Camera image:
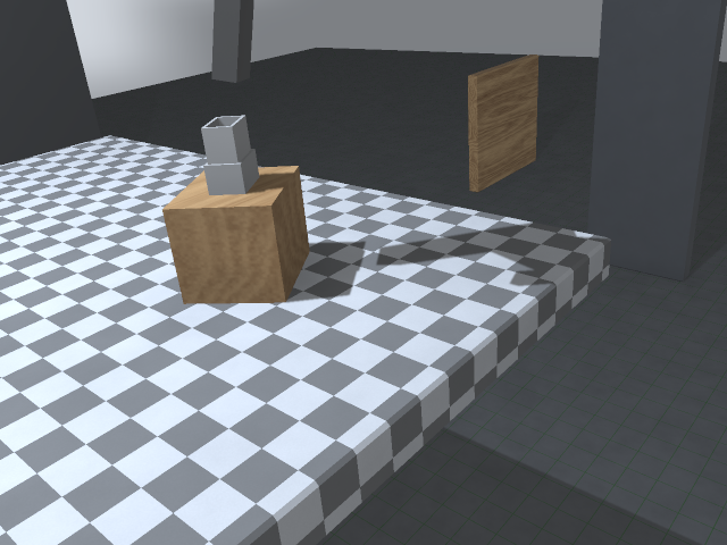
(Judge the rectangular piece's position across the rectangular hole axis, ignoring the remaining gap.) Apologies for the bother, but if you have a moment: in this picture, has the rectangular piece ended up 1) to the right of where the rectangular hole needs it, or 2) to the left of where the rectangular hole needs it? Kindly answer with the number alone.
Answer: 1

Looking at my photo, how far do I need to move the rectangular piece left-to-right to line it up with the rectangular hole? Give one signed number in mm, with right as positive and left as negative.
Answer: -8.1 mm

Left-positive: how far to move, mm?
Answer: 8.1 mm

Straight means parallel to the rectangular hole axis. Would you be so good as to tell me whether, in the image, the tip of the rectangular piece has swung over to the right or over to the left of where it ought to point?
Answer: It has swung 12° over to the left.

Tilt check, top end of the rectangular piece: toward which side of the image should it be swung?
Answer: Left
